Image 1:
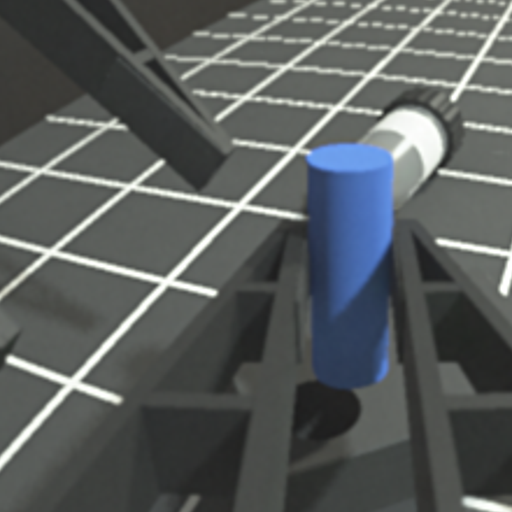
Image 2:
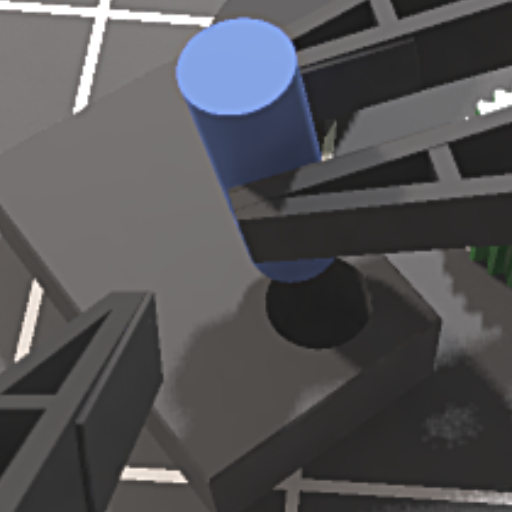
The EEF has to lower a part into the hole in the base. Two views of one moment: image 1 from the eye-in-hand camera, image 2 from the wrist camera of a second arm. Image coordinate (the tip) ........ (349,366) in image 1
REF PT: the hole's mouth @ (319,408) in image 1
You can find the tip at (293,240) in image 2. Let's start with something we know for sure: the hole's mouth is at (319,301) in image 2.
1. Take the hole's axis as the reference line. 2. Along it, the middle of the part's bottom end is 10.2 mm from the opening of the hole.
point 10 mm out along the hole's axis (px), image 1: (316,375)
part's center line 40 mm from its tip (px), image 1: (349,186)
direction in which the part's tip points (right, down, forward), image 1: [0.00, 0.92, 0.40]
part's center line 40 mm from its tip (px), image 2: (245,92)
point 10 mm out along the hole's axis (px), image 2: (318,272)
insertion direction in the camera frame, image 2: [-0.07, 0.47, 0.88]
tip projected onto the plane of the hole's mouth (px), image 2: (295,271)
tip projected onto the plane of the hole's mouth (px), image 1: (350,400)
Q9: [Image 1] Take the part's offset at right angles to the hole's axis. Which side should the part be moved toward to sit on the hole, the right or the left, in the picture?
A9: left
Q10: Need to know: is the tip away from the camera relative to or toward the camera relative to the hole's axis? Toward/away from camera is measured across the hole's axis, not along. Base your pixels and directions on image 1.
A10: away
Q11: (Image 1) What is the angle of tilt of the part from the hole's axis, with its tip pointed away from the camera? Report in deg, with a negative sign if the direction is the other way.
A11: -7.7
